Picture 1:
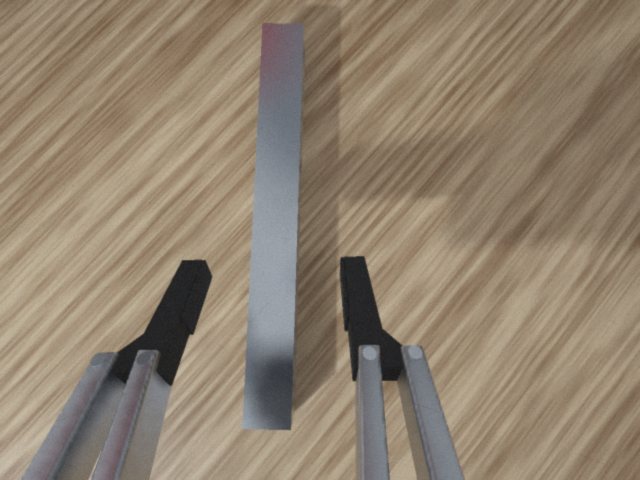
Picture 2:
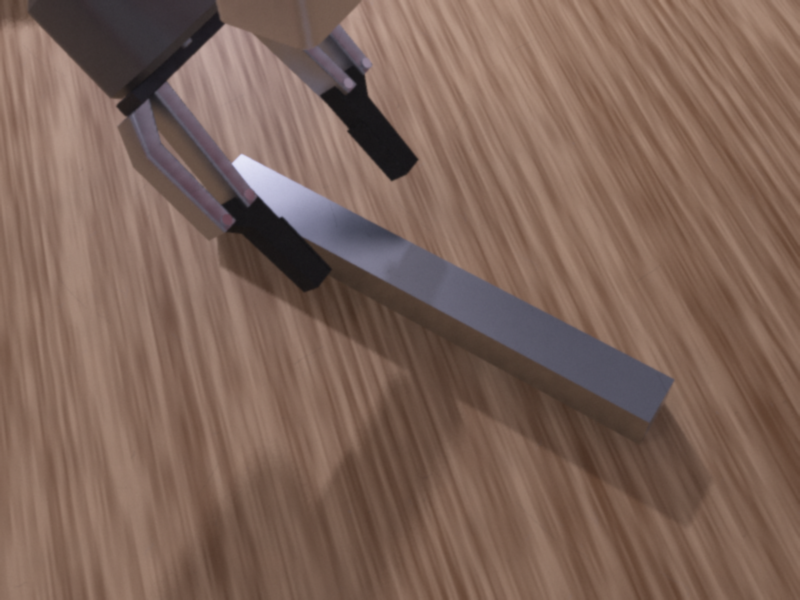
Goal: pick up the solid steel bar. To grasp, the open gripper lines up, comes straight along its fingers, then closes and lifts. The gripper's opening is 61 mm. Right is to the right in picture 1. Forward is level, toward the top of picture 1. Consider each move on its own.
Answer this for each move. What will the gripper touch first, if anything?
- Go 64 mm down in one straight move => The table
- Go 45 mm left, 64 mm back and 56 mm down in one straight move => The solid steel bar
